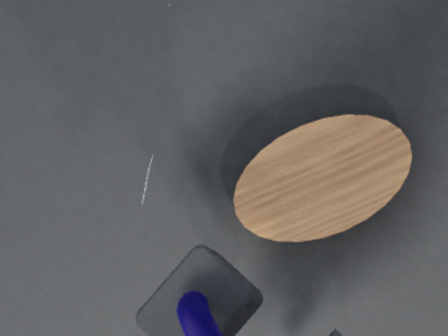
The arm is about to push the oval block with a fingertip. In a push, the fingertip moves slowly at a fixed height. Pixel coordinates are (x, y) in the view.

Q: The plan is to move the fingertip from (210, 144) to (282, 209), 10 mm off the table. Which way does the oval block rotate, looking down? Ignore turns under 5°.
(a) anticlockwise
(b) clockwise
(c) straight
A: a
